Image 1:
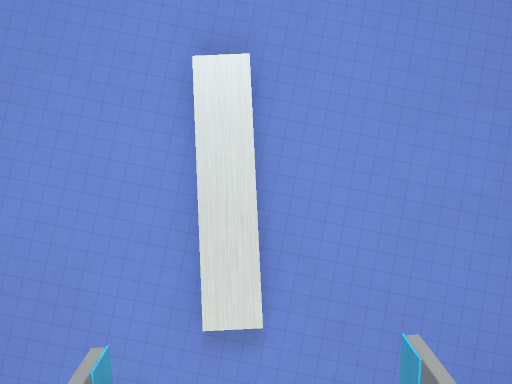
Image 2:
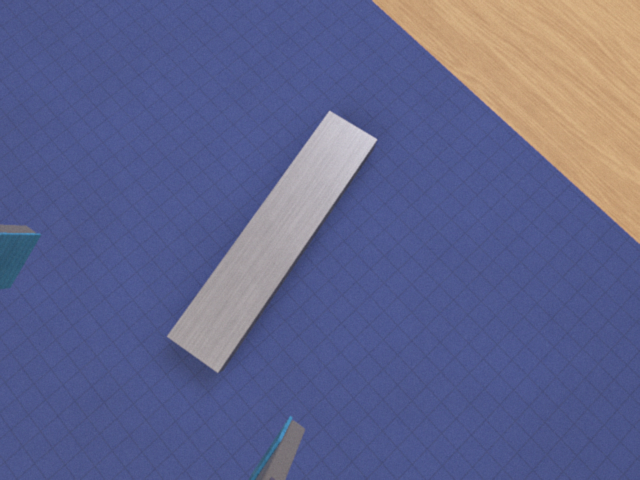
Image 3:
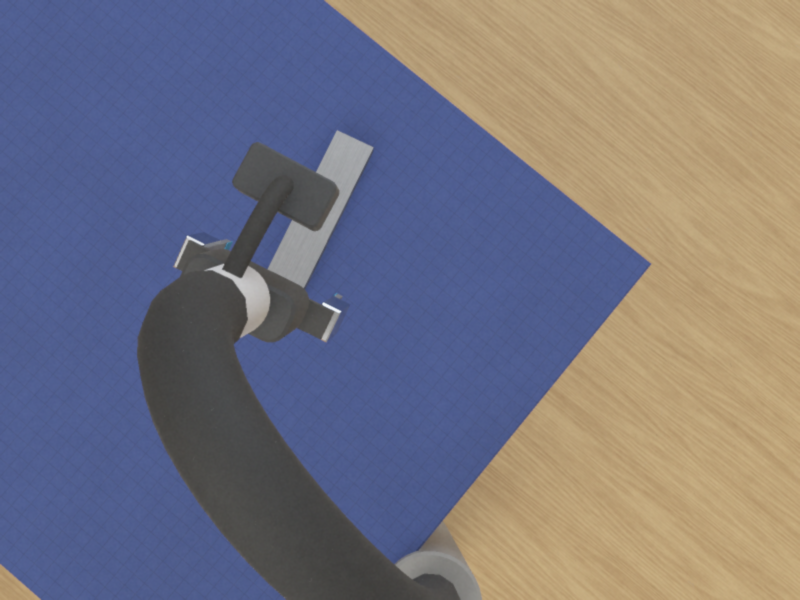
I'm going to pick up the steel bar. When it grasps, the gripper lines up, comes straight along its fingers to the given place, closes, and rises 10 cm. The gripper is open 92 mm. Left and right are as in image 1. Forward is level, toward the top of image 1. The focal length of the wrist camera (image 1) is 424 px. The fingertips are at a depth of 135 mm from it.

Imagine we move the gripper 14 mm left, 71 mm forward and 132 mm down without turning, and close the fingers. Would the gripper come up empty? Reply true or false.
false
